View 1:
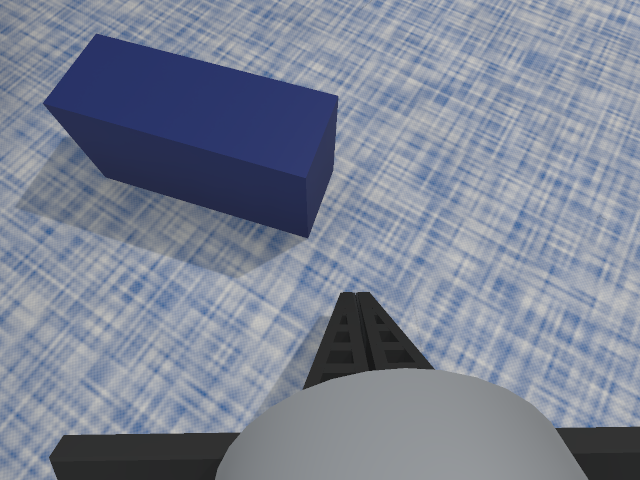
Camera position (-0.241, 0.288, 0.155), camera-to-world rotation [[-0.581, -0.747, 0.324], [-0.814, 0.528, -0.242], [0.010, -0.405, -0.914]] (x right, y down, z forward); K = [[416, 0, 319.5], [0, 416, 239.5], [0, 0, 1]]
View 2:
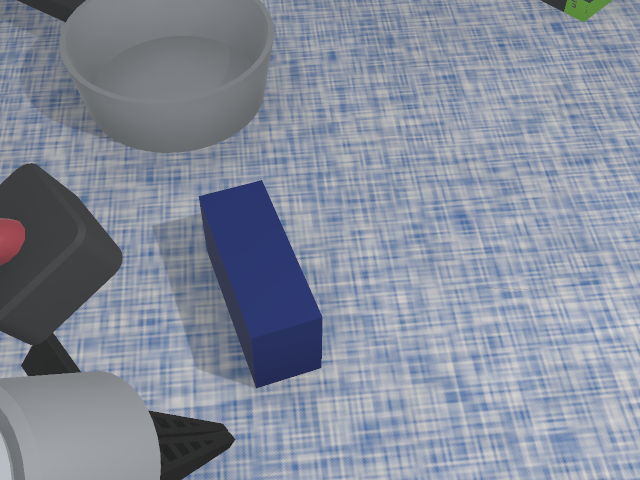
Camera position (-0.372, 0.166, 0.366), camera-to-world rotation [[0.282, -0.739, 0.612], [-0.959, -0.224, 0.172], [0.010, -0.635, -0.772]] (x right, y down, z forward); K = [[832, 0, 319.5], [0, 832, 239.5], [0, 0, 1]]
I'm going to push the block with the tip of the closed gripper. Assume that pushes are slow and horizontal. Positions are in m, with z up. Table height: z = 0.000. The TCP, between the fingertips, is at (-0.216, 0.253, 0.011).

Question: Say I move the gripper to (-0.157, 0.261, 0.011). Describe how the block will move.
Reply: It slides, and turns counterclockwise by about 10° (seen from above).
